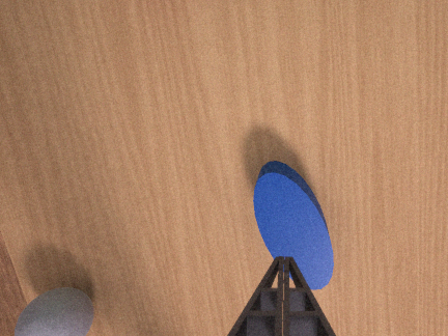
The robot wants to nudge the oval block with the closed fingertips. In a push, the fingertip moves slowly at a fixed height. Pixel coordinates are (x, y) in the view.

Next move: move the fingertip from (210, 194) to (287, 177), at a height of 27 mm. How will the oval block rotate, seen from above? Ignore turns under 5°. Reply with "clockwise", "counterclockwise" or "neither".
clockwise
